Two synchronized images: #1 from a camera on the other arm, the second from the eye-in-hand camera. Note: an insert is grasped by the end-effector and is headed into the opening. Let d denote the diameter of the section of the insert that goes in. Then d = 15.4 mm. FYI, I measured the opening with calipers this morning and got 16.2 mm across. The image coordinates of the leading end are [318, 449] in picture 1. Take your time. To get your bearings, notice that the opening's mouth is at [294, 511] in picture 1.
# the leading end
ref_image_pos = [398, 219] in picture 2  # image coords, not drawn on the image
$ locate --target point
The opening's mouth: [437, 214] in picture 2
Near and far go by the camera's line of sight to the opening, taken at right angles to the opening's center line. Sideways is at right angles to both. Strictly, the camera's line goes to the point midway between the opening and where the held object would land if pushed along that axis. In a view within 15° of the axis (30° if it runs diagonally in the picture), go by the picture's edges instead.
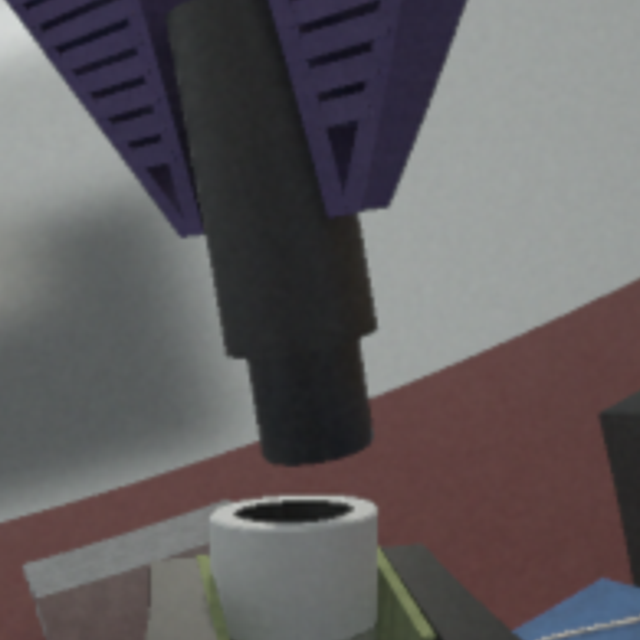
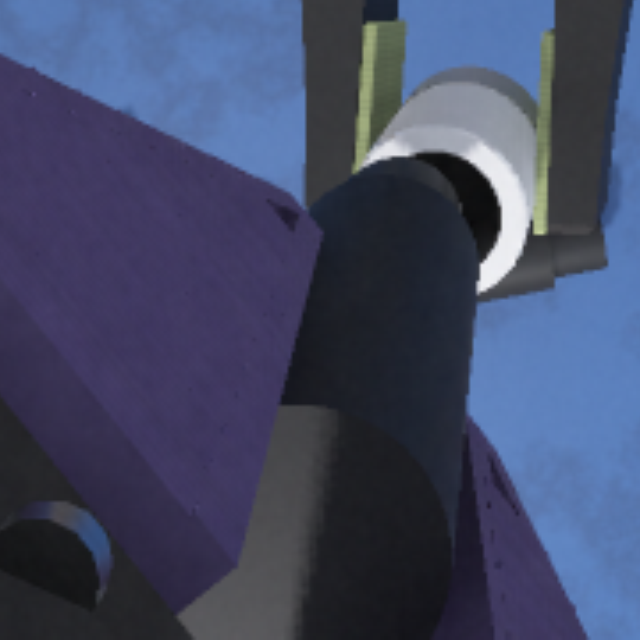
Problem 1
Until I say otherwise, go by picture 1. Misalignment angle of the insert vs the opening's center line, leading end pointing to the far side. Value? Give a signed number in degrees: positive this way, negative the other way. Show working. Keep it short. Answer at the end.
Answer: If it were straight, the insert would be seen about 82° from end-on
It's seen about 75° from end-on
Its tail end leans 82 - 75 = 7° to the near side, so its leading end points to the far side
Final answer: 7
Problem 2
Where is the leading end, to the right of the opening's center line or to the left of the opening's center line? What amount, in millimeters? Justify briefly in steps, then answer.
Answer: Leading end at [318, 449], opening at [294, 511]
Gap along the axis ≈ 9.1 mm
Pushed straight in, it lands at [319, 514]
Its miss has a component of 25.3 px right
Scale that way ≈ 7.29 px/mm
Offset = 25.3 / 7.29 = 3.5 mm
Final answer: 3.5 mm right
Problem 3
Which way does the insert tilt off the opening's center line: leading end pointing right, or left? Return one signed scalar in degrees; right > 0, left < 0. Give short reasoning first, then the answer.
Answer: Leading end at [318, 449]
50 mm back along its center line: [256, 87]
If it were straight, that would be at [299, 89]
The difference has a component of 42.8 px left
At about 7.23 px/mm, that's 42.8 / 7.23 = 5.9 mm
Its tail end leans asin(5.9 / 50) = 7° that way, so its leading end points right
Final answer: 7
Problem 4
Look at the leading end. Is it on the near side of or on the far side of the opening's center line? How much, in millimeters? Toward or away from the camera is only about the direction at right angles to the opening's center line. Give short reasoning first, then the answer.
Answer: Picture 1: leading end at [318, 449], opening at [294, 511]
Picture 2: leading end at [398, 219], opening at [437, 214]
Let g be the gap along the axis, d the offset away from picture 1's camera, and s the offset to the right in picture 1
s ≈ 3.5 mm
In picture 1 it looks 8.3 mm out along the axis: 0.98 g + 0.2 d = 8.3
In picture 2 it looks 2.4 mm out along the axis: 0.47 g + 0.86 d + 0.18 s = 2.4
Solving: g = 9.1 mm, d = -2.9 mm
Final answer: 2.9 mm to the near side
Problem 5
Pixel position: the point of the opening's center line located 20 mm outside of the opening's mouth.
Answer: [290, 370]
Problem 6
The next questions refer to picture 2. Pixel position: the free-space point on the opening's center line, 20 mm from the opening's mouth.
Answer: [397, 296]
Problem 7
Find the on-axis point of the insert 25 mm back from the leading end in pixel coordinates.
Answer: [369, 313]
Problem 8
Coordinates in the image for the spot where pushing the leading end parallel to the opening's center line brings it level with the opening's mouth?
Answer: [416, 186]
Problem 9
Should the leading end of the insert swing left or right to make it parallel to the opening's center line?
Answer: right
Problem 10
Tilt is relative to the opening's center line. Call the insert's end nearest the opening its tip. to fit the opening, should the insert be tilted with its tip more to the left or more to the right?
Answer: right
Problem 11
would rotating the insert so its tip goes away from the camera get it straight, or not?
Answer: no
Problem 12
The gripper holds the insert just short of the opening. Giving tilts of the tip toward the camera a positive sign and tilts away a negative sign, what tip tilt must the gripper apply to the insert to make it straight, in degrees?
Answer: +8°
